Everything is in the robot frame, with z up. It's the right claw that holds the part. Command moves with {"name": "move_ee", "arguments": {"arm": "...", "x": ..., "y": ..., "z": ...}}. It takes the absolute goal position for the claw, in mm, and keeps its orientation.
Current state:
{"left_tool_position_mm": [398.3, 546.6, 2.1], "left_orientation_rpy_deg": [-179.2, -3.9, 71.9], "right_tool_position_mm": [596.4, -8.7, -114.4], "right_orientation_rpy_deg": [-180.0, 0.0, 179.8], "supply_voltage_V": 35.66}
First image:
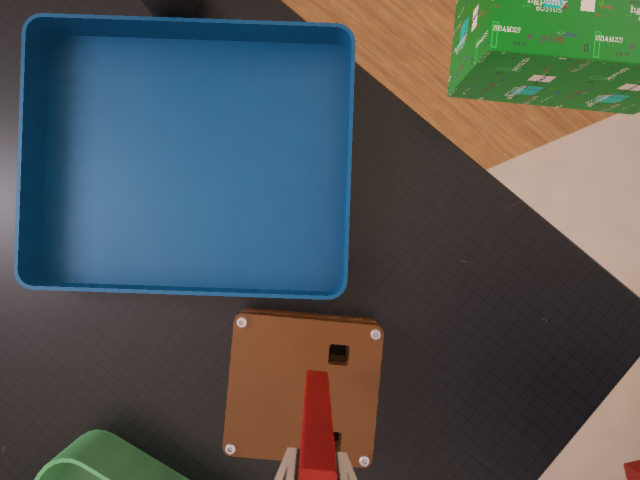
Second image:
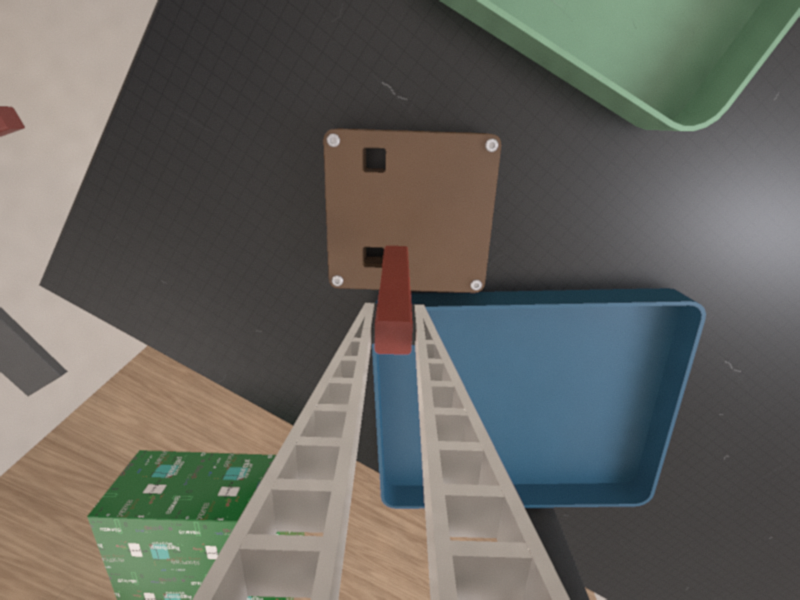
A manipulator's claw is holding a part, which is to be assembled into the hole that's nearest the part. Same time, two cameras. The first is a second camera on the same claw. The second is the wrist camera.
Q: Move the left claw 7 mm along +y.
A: {"name": "move_ee", "arguments": {"arm": "left", "x": 398.3, "y": 553.6, "z": 2.1}}
